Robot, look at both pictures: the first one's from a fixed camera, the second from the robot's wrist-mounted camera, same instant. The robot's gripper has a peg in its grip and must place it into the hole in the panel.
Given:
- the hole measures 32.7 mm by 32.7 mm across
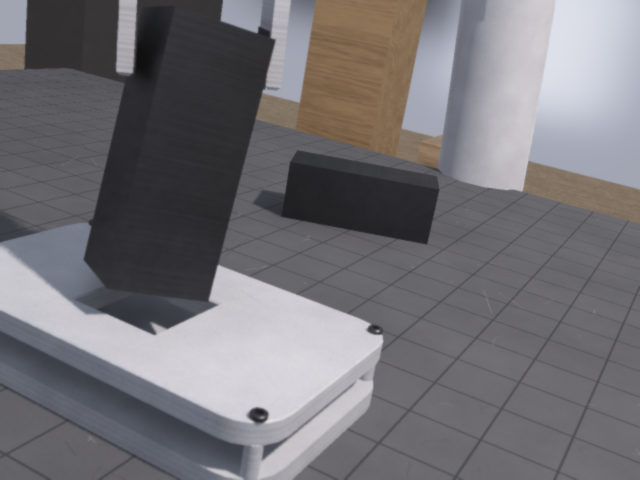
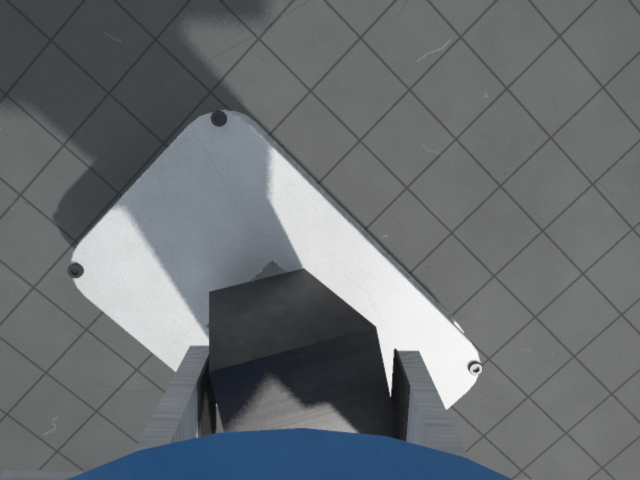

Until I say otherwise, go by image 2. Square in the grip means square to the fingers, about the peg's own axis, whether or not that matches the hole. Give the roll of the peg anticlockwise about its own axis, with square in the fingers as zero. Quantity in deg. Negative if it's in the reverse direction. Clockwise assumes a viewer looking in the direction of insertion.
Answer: +14.0
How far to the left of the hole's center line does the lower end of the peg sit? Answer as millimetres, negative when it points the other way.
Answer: +2.0
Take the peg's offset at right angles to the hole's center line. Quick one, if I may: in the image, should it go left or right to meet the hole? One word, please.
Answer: right
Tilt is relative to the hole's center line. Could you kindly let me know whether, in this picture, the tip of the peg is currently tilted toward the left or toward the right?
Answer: The tip is tilted toward the left.
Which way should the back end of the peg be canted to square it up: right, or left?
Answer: It should be canted left.
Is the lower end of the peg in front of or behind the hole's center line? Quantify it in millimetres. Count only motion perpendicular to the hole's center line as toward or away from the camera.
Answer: in front, 2.0 mm
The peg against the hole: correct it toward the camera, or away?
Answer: away
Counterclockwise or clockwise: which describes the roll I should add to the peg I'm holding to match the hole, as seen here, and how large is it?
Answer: Counterclockwise, 33.7°.
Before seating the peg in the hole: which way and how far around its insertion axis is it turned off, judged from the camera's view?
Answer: clockwise 33.7°
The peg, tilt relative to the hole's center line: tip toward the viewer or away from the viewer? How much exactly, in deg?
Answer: away, 10.0 degrees
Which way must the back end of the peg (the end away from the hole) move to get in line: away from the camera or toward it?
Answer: Away from the camera
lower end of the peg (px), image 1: (144, 280)
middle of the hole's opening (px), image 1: (148, 301)
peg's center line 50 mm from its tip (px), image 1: (181, 128)
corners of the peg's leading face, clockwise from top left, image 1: (83, 259), (175, 273), (208, 302), (107, 289)
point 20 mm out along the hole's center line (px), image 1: (154, 243)
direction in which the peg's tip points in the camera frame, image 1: [-0.26, 0.96, 0.13]
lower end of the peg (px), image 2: (268, 325)
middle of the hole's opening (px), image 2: (273, 324)
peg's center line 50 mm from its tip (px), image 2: (288, 373)
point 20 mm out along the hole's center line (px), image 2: (271, 349)
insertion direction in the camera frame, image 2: [-0.04, -0.24, 0.97]
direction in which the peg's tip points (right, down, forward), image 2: [-0.19, -0.08, 0.98]
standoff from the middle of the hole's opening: 6.1 mm
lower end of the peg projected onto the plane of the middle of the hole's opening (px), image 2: (268, 318)
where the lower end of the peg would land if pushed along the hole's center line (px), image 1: (142, 297)
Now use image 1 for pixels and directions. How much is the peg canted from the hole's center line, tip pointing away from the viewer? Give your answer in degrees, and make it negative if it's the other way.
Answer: -9.9
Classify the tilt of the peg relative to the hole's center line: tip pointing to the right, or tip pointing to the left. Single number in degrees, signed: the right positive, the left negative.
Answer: -7.7
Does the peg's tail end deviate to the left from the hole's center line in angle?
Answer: no
